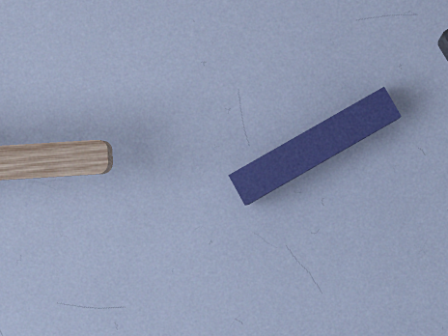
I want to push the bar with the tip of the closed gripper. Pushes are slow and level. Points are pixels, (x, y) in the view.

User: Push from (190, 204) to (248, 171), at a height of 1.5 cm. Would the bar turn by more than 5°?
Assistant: No.
